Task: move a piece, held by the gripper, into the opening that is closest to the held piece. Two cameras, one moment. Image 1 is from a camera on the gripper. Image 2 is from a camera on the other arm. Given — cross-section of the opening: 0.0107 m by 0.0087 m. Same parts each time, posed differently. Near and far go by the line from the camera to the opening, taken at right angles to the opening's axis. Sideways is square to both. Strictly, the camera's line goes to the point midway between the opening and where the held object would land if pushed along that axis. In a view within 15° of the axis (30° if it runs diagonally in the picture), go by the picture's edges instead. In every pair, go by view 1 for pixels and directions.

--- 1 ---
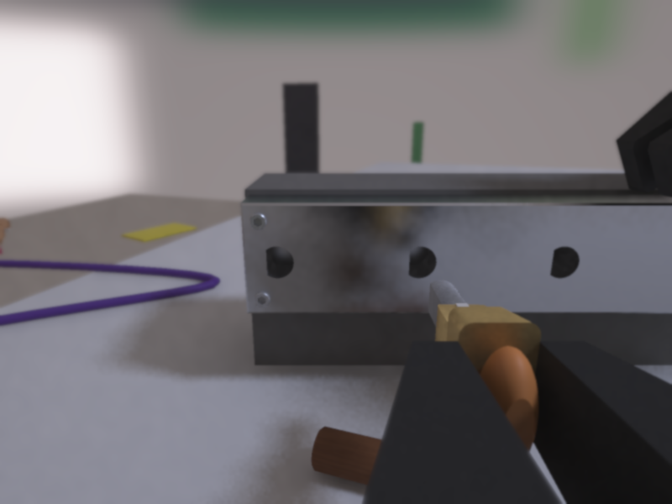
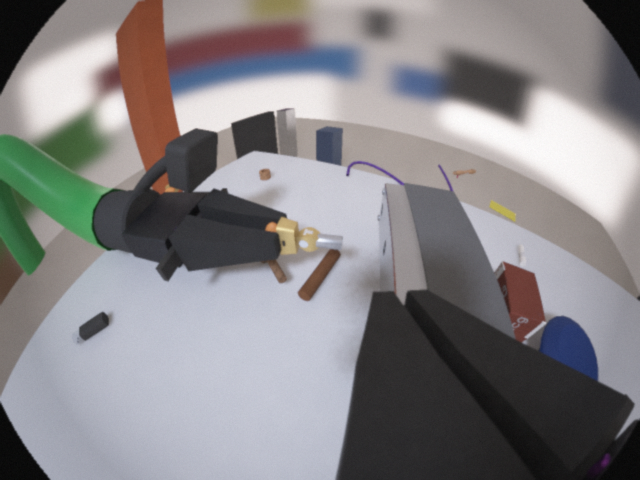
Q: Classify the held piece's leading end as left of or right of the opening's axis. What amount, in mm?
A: 0.0 mm
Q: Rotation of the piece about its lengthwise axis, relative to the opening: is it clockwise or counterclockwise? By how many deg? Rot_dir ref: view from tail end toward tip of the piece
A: 0°
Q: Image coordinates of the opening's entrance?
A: (419, 262)
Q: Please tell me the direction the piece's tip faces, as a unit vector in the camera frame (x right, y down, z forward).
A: [0.00, -0.29, 0.96]
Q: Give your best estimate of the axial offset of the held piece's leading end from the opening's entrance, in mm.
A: 28.0

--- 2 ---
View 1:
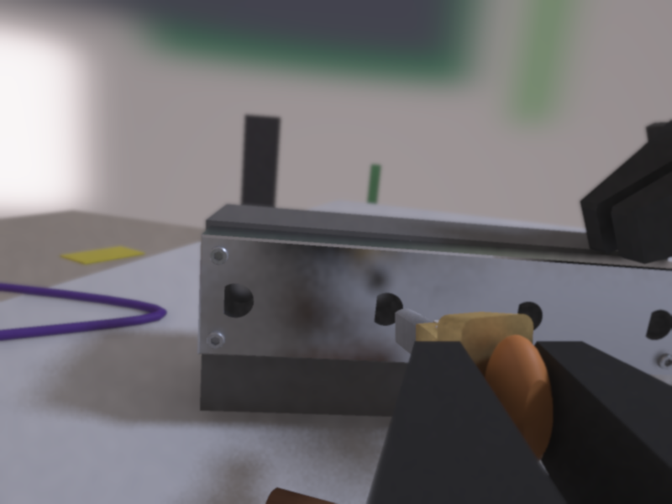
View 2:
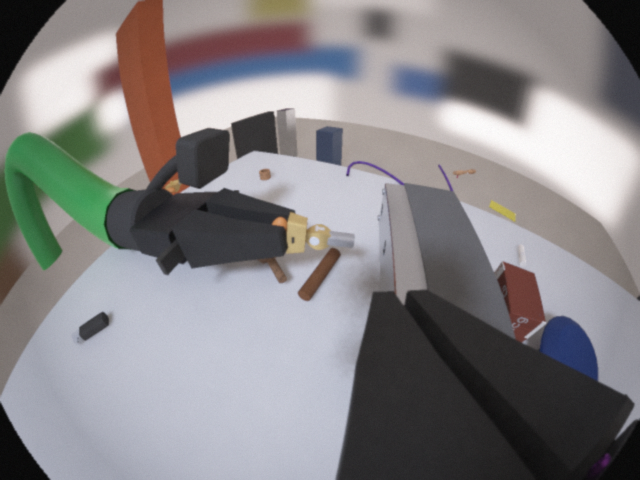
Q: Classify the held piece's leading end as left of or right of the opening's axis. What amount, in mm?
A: 2.0 mm right
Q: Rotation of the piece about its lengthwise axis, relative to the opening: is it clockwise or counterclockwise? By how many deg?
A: 5° counterclockwise
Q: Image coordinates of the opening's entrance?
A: (386, 309)
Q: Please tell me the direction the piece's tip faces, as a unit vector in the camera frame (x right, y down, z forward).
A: [-0.23, -0.10, 0.97]
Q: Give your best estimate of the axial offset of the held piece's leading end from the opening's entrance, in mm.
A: 21.0
